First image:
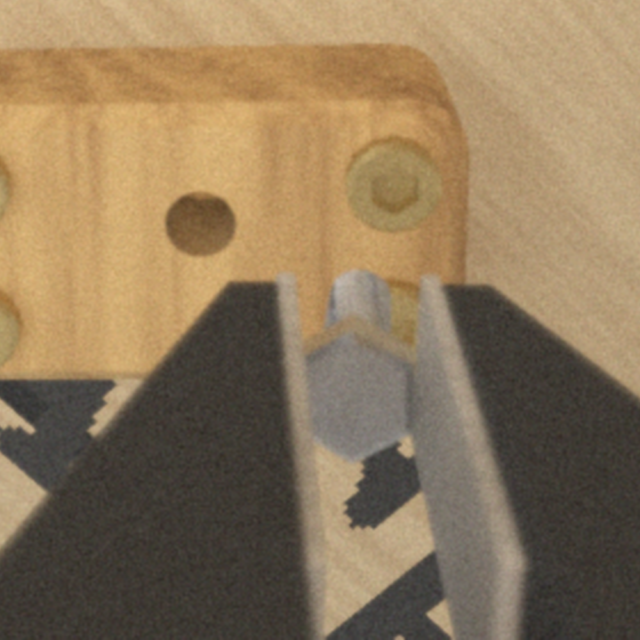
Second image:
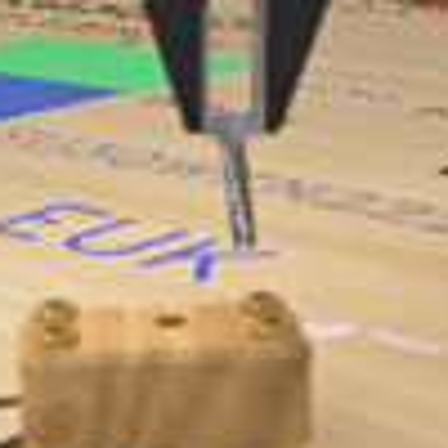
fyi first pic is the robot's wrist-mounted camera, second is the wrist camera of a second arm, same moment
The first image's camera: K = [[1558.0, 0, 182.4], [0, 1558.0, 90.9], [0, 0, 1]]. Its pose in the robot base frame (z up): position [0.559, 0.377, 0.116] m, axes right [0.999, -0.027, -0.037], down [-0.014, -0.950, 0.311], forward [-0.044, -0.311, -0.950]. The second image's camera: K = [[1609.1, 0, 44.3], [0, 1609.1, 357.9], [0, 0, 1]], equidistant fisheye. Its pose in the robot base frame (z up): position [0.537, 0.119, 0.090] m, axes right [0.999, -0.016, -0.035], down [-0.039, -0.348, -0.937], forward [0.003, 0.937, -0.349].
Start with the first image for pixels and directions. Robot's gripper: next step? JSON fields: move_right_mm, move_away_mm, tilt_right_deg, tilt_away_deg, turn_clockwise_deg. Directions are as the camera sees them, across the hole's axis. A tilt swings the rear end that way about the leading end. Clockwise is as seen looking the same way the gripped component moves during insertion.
{"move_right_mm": -10.4, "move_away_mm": -1.0, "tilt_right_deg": 5, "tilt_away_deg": 10, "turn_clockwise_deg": 0}
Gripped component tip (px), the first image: x=359, y=298
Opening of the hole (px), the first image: x=200, y=224
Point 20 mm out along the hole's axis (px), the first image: x=191, y=359
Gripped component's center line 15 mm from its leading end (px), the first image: x=354, y=374
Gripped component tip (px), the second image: x=245, y=247
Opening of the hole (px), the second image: x=171, y=321
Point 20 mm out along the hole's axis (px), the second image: x=169, y=184
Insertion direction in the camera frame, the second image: [0.04, 0.94, 0.35]
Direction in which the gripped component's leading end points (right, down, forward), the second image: [0.13, 0.97, 0.18]
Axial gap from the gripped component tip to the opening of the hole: 10.7 mm
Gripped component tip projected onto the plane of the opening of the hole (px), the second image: x=244, y=320
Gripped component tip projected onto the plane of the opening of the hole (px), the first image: x=349, y=231
